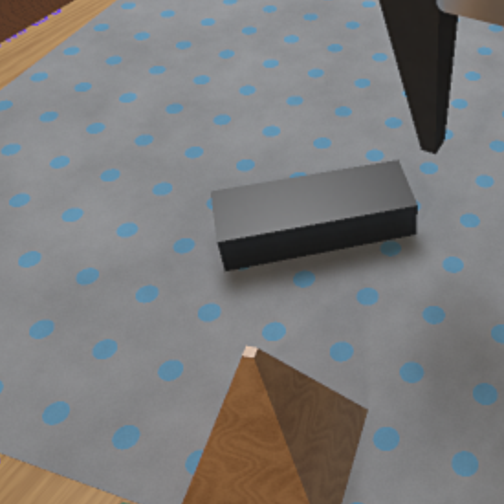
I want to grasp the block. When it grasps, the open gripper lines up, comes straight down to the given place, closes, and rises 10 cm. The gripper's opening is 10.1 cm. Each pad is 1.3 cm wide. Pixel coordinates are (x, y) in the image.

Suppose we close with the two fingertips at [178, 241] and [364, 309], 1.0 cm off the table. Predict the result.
It slips out as the fingers close.
